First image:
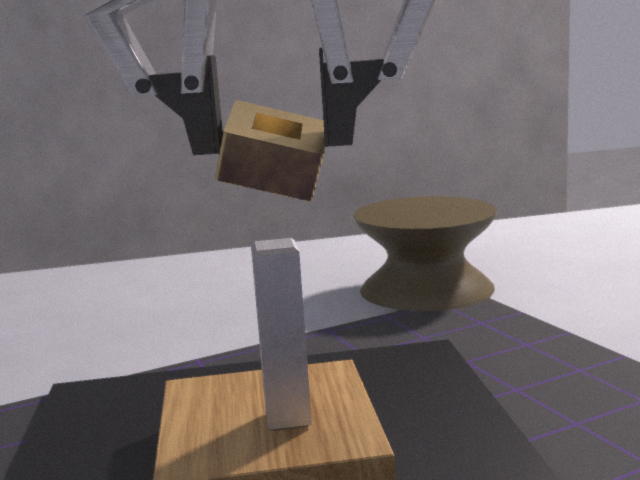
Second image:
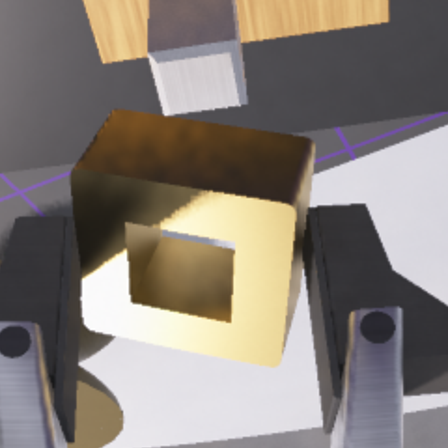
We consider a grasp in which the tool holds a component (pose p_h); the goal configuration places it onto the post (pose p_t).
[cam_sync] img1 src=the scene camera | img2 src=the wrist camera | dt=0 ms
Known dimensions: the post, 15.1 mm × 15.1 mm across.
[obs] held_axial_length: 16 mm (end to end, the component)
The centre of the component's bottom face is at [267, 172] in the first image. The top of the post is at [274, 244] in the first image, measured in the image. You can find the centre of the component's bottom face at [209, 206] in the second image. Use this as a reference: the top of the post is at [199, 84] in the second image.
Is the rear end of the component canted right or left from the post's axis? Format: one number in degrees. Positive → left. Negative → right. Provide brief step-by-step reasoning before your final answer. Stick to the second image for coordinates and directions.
Leading end at [209, 206]
10 mm back along its center line: [192, 246]
If it were straight, that would be at [212, 257]
The difference has a component of 19.4 px left
At about 6.76 px/mm, that's 19.4 / 6.76 = 2.9 mm
Its rear end leans asin(2.9 / 10) = 17° that way, so its leading end points right
Final answer: 17

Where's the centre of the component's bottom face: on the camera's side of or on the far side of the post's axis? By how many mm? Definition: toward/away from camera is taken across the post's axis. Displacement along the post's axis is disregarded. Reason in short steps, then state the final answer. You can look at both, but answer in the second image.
The second image: leading end at [209, 206], post at [199, 84]
The first image: leading end at [267, 172], post at [274, 244]
Let g be the gap along the axis, d the offset away from the second image's camera, and s the offset to the right in the second image
s ≈ 0.5 mm
In the second image it looks 19.0 mm out along the axis: 0.68 g + 0.74 d = 19.0
In the first image it looks 23.7 mm out along the axis: 0.97 g + 0.26 d + 0.02 s = 23.7
Solving: g = 23.3 mm, d = 4.3 mm
Final answer: 4.3 mm to the far side

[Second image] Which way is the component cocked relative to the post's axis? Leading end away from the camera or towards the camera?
away

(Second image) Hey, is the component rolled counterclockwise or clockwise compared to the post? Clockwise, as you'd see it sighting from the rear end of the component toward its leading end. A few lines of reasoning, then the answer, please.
Across its leading end, its midline runs from [114, 189] to [308, 222]
Matched to the post, that would run from [116, 200] to [308, 211]
So it's rolled about 8° clockwise
Final answer: clockwise
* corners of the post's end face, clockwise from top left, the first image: [254, 241], [290, 237], [294, 246], [256, 250]
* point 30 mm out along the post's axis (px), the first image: [266, 154]
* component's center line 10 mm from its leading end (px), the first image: [273, 144]
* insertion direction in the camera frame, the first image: [0.06, 0.96, 0.25]
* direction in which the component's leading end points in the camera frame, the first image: [-0.23, 0.86, 0.46]
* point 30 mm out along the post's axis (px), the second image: [206, 222]
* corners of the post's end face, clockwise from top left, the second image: [157, 63], [230, 52], [239, 104], [170, 114]
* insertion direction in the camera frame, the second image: [-0.01, -0.70, 0.72]
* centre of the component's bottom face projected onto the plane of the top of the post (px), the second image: [203, 102]
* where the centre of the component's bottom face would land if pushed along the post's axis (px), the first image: [273, 240]
